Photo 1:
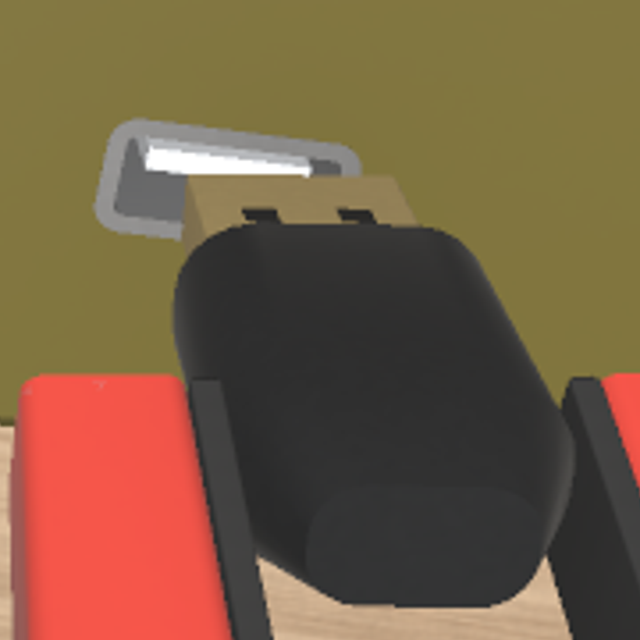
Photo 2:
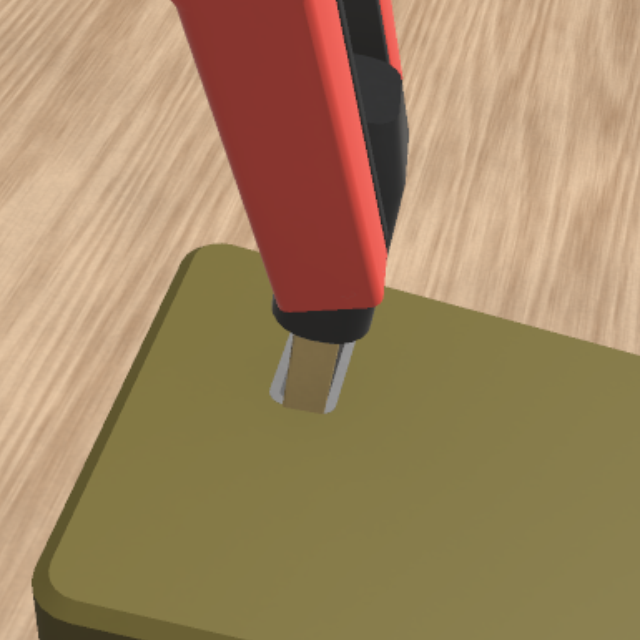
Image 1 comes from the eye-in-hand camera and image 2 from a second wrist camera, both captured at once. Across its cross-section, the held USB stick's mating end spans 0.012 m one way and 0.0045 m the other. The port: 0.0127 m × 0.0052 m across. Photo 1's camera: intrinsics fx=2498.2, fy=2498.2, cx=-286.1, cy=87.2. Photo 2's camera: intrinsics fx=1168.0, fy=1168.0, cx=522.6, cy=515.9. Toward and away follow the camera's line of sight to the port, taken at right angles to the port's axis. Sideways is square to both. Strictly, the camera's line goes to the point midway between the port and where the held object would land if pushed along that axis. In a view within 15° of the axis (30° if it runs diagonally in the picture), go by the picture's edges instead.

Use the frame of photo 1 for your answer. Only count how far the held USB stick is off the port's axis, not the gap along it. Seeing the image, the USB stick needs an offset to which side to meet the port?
The left
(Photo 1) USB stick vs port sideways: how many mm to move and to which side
2.8 mm, left
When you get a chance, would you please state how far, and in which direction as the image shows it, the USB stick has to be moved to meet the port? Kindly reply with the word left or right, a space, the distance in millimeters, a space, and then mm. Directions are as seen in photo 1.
left 2.8 mm
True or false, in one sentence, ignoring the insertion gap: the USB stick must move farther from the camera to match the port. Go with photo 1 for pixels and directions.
False, it must not move farther from the camera.
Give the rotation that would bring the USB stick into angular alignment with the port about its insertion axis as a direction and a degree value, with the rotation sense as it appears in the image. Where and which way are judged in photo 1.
clockwise 7 deg
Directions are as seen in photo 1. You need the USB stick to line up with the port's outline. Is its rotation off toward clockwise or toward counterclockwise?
It's off toward counterclockwise.
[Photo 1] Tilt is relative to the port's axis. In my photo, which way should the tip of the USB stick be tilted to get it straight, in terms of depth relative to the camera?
Toward the camera
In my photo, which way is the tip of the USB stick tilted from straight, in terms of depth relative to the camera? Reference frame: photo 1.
Away from the camera
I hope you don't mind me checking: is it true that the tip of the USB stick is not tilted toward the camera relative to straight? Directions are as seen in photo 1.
Yes
